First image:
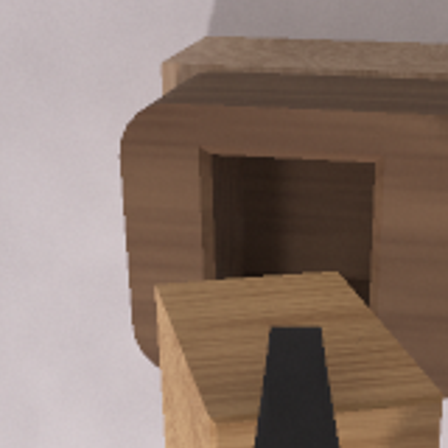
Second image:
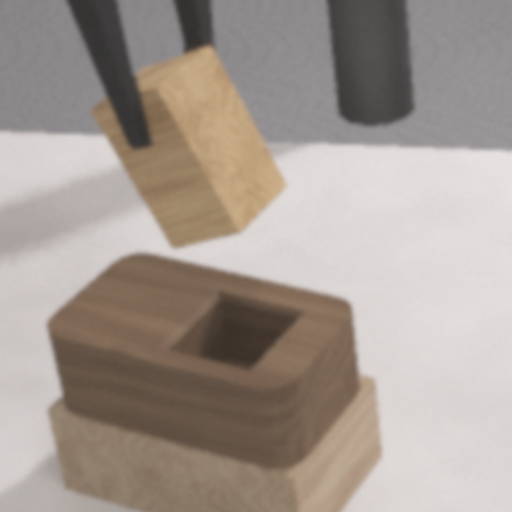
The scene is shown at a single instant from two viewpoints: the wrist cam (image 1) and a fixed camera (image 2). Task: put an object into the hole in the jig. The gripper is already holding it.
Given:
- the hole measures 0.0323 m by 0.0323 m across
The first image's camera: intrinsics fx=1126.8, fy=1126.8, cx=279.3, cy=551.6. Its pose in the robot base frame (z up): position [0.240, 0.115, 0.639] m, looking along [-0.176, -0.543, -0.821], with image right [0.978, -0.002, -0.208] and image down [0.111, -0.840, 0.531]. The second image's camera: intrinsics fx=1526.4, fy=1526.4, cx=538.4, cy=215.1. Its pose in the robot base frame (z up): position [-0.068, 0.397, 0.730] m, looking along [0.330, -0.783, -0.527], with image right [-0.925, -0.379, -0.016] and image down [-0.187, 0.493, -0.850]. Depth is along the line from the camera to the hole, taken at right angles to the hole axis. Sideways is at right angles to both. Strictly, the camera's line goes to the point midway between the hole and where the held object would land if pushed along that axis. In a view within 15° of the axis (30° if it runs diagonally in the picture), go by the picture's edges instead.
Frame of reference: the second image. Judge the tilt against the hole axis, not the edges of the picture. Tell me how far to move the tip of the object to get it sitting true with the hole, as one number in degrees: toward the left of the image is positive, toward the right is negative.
20°
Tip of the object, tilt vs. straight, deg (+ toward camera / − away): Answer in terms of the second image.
14°
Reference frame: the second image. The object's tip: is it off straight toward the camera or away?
Toward, by 14°.
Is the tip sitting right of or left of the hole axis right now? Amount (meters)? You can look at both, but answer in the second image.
0.005 m right
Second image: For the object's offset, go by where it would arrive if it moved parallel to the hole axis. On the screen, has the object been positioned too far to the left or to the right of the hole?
It has been positioned too far to the right.
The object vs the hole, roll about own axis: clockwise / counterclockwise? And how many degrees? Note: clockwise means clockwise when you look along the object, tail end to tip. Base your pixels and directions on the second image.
0°
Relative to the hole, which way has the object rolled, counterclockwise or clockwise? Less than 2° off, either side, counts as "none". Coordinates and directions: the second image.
none
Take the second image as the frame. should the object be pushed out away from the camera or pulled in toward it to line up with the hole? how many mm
pulled in toward the camera, 7 mm
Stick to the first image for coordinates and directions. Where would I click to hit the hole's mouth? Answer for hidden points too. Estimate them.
(289, 244)
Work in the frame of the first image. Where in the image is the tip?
(248, 363)
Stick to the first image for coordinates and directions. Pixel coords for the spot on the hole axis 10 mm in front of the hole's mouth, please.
(279, 260)
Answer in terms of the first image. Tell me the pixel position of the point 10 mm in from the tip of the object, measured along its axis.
(259, 385)
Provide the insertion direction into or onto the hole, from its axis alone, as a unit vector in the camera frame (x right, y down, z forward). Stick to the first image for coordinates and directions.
[0.21, -0.53, 0.82]
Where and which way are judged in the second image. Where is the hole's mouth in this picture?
(233, 329)
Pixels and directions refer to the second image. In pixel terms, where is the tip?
(231, 218)
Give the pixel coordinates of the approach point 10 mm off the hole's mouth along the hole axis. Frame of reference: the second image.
(230, 305)
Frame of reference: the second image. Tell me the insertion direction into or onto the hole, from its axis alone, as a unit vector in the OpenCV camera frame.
[0.02, 0.85, 0.53]
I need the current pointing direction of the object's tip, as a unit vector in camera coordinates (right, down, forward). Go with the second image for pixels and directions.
[0.41, 0.84, 0.36]
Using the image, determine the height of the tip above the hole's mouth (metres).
0.040
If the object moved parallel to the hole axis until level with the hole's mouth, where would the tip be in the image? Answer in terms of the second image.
(245, 314)
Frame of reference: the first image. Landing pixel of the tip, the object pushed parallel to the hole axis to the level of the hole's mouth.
(293, 286)
